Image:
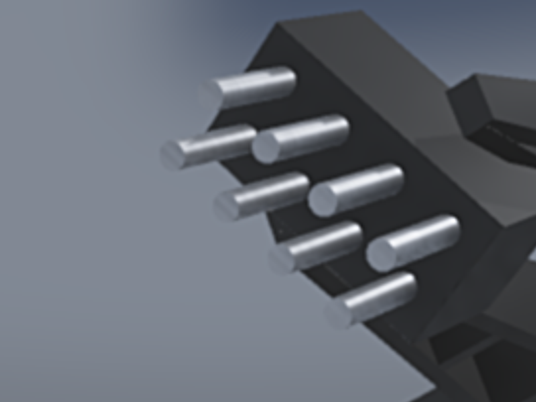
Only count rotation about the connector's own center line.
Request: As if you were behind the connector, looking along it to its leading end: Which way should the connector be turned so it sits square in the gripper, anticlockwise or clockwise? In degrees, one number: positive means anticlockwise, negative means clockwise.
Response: 20
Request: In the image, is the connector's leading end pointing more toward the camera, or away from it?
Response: toward
